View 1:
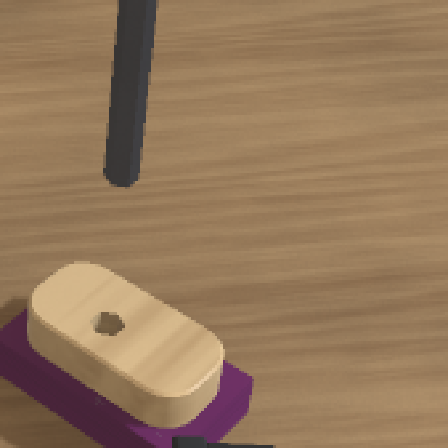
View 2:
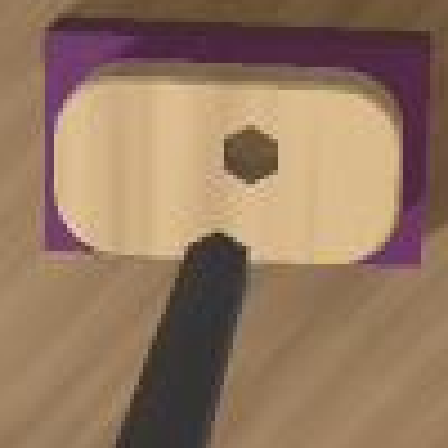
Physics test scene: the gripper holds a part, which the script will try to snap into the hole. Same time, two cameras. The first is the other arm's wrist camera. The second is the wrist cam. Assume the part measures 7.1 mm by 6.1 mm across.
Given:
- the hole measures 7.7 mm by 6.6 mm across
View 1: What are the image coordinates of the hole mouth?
[107, 323]

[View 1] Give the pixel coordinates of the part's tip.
[121, 178]

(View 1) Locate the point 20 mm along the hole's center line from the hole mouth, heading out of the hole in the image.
[114, 253]

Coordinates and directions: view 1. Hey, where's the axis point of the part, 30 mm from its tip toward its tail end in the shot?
[133, 52]

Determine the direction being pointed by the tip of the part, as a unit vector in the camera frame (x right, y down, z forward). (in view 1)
[-0.01, 0.83, 0.56]

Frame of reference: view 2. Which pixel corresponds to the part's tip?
[218, 262]

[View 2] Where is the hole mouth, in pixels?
[250, 155]

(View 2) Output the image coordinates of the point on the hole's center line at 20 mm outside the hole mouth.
[235, 203]

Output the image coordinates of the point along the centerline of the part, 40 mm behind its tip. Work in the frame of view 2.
[167, 431]

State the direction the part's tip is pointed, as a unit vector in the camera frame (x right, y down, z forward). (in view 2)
[0.03, -0.27, 0.96]

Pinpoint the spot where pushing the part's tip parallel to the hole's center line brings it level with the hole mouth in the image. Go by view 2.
[250, 155]

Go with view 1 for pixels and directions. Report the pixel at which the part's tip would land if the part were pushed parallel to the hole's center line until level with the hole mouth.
[107, 323]
